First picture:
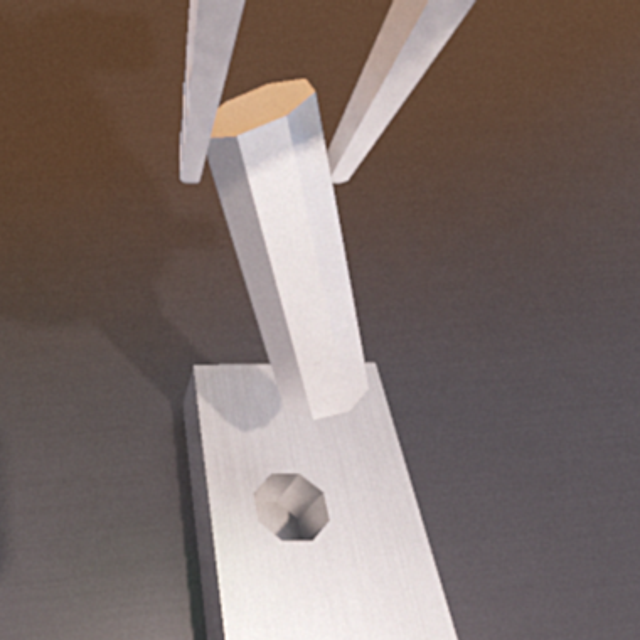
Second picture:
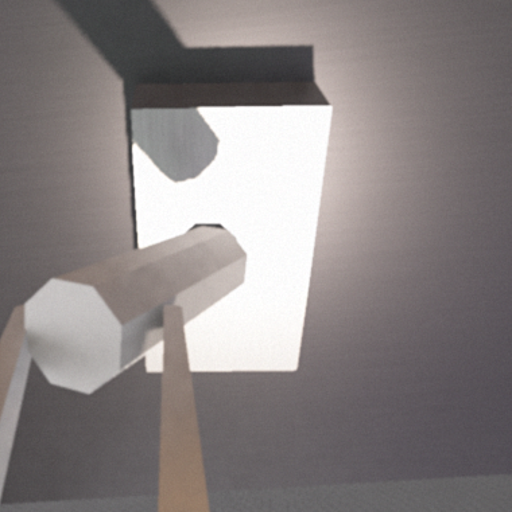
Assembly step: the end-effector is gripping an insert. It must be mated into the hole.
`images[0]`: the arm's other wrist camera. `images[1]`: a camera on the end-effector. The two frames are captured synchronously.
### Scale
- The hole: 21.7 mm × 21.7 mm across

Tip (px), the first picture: (322, 388)
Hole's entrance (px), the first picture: (291, 506)
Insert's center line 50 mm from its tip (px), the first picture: (280, 219)
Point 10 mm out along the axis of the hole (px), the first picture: (301, 494)
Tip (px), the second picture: (212, 263)
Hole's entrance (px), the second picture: (207, 248)
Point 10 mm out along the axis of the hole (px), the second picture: (208, 263)
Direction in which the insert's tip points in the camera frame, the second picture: [0.40, -0.23, 0.89]
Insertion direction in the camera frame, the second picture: [0.00, -0.58, 0.82]
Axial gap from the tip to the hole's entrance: 39.1 mm
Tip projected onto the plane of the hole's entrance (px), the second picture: (207, 202)
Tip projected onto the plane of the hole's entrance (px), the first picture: (280, 451)

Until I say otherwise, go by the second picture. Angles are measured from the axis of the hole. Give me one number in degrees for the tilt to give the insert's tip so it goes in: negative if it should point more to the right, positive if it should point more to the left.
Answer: +21.7°

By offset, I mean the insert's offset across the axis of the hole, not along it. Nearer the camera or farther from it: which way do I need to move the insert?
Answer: Farther from it.

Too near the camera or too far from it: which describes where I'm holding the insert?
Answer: Too near the camera.

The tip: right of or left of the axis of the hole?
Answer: Right

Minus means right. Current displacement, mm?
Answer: -1.5 mm

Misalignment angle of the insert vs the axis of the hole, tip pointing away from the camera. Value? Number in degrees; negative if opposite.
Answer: +22.9

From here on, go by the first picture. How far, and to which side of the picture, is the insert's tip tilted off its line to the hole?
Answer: 23.8° to the right

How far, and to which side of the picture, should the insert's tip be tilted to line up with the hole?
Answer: 23.8° to the left
